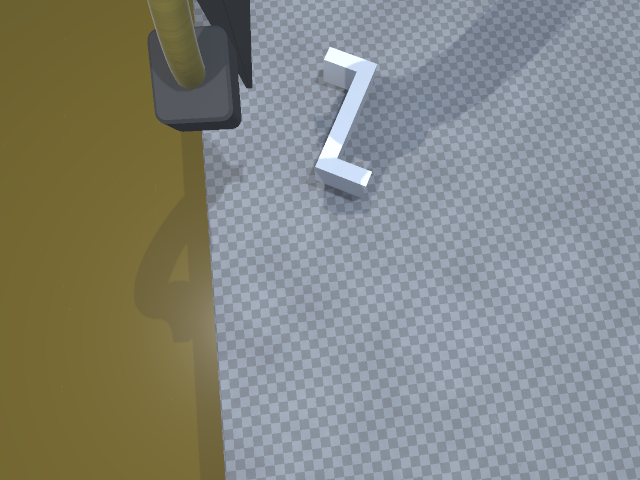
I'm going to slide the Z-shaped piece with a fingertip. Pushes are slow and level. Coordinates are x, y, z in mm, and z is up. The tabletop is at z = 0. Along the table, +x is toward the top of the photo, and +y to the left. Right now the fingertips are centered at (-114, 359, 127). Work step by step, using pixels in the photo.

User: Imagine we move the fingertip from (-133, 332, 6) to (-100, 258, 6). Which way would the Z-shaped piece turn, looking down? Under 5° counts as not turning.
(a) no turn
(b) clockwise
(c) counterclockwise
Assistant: Center of mass: (345, 122)
Path: (296, 173) to (368, 143)
Looking along the push, its line passes 25 mm right of the center of mass.
Pushing on the right turns it counterclockwise.
Answer: c
